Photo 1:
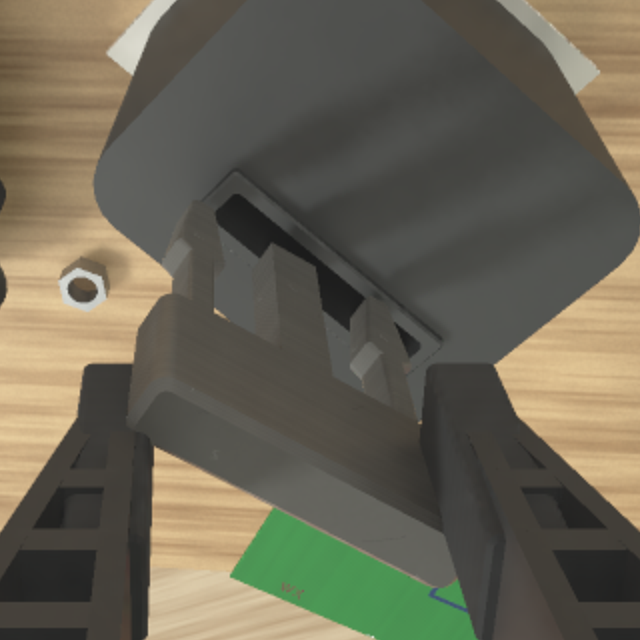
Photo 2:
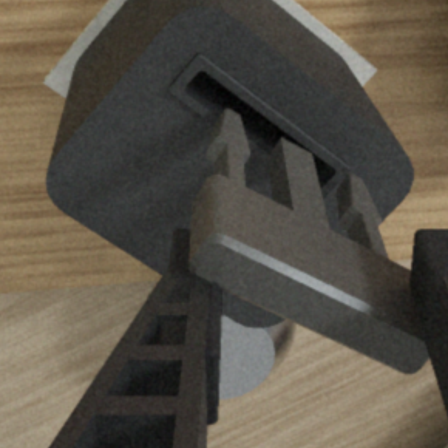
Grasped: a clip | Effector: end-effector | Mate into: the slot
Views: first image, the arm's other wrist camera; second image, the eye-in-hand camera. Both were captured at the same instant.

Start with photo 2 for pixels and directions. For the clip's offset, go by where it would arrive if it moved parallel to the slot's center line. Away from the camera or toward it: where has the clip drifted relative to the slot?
Away from it
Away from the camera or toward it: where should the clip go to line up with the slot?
Toward it
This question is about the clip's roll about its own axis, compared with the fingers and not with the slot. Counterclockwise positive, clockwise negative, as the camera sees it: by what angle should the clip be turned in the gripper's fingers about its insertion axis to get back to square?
31°
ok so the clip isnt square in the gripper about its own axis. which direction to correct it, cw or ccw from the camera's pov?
ccw
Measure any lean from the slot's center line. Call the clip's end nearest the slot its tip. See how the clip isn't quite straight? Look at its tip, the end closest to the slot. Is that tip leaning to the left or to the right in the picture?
Right
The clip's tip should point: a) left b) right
a
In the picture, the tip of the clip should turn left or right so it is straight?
left
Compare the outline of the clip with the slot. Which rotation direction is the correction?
Clockwise
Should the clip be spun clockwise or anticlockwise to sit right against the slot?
clockwise
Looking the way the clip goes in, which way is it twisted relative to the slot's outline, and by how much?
Counterclockwise, 10°
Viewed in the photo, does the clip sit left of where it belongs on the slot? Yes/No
No
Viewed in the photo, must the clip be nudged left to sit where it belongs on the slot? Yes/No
Yes
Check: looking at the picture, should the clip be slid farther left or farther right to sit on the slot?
Farther left
